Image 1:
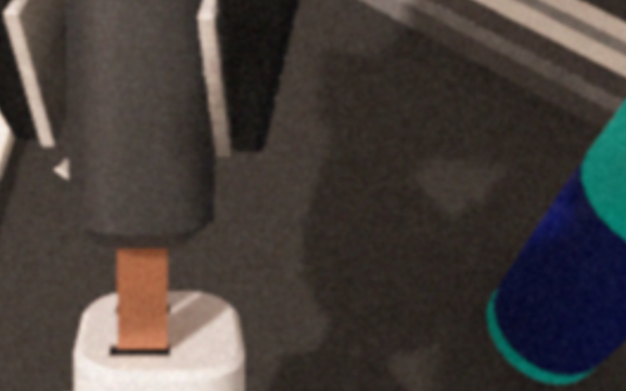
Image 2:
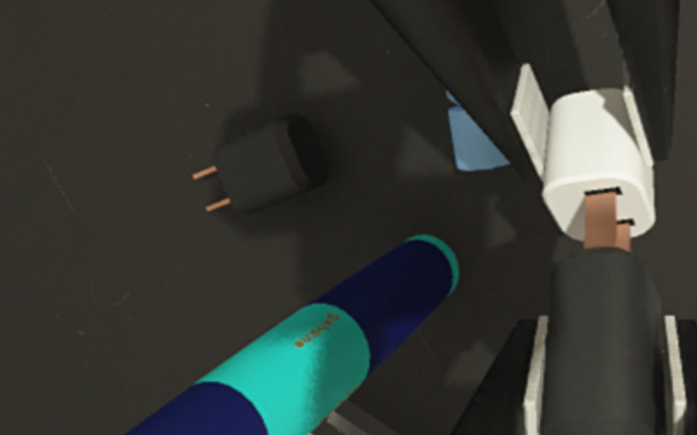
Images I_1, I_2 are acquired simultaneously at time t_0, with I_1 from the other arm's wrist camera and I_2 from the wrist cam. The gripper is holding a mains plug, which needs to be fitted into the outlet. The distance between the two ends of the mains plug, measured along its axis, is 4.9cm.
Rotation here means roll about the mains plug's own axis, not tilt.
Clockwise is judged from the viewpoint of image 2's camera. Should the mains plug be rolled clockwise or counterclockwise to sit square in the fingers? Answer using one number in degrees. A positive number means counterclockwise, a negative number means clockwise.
-14
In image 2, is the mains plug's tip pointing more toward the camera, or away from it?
away
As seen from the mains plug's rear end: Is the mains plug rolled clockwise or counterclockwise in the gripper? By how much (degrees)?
counterclockwise, 14°
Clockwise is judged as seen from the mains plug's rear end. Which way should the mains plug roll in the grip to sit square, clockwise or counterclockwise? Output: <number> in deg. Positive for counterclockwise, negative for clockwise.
-14
